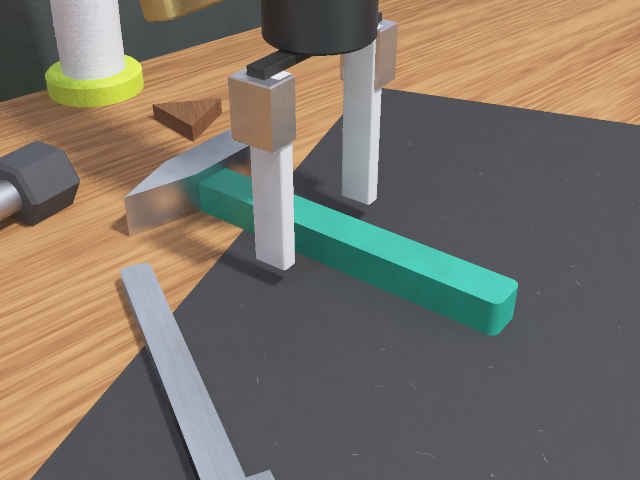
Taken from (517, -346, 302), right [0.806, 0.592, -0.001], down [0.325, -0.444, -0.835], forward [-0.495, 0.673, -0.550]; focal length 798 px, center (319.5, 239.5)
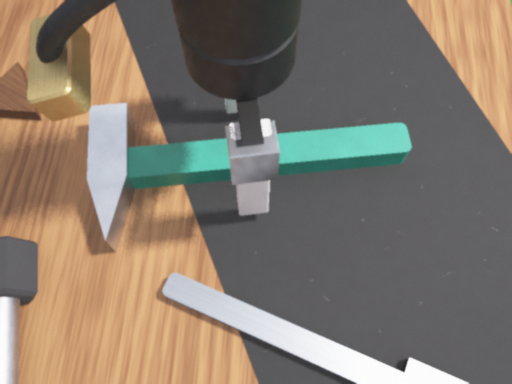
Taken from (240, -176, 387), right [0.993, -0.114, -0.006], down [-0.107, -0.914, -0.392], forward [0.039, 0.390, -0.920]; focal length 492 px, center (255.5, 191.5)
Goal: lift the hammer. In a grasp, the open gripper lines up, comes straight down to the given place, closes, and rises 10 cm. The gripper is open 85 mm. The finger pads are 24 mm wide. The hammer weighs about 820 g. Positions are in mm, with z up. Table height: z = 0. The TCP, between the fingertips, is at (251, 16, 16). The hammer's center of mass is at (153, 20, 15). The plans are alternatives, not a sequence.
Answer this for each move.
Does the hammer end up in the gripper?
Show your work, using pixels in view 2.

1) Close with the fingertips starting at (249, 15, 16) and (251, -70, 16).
Open fingertips: (244, 155) and (257, 252)
Their height above the table: 16 mm
Way in: a finger hits the hammer at (255, 150).
Answer: No.

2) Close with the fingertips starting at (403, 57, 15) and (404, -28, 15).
Open fingertips: (410, 97) and (436, 183)
Their height above the table: 15 mm
Way in: clear.
Between the pads: nothing. They close 3 mm to the side of it.
Answer: No.
